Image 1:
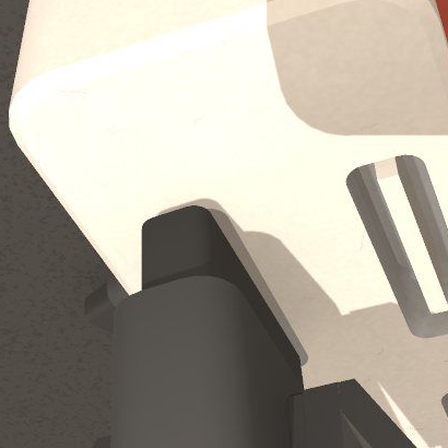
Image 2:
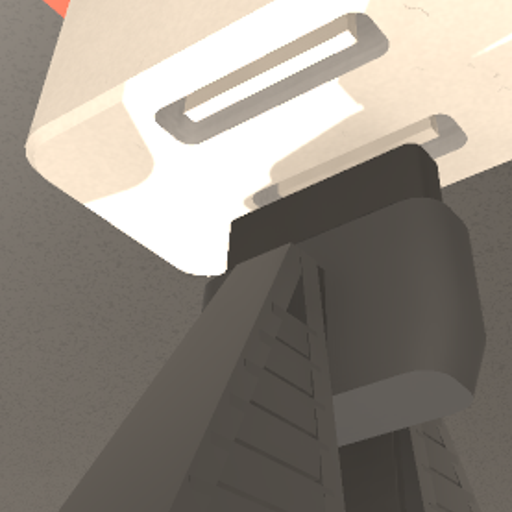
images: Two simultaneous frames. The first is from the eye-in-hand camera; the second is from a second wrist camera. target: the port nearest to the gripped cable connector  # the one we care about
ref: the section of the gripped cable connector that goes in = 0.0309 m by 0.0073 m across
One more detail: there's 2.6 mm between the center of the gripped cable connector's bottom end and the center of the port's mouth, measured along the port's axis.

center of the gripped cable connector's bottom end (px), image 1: [226, 297]
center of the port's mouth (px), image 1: [237, 300]
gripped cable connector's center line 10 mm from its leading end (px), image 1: [232, 377]
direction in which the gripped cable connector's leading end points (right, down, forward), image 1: [-0.06, -0.68, 0.73]
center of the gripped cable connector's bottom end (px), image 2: [330, 196]
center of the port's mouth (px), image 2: [356, 170]
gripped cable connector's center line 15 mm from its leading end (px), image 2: [331, 292]
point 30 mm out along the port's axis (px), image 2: [371, 384]
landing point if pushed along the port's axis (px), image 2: [329, 180]
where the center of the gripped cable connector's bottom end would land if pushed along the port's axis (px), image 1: [226, 278]
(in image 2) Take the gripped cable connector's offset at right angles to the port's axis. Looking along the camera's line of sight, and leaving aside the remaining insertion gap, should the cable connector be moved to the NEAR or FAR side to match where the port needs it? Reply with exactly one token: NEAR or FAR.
NEAR
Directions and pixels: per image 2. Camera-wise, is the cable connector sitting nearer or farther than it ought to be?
farther
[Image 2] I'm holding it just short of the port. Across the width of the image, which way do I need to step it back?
To the right.
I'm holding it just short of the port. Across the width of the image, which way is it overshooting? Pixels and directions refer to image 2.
To the left.
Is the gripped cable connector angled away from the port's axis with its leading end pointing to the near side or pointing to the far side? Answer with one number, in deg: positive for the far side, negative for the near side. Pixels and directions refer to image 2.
2
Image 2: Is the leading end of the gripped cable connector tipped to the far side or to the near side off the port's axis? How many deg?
far side, 2°
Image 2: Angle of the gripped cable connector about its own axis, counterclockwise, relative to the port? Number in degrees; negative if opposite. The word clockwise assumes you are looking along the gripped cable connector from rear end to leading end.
1
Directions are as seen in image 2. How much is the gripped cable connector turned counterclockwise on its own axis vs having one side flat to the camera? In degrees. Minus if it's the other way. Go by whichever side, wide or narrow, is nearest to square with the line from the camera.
33
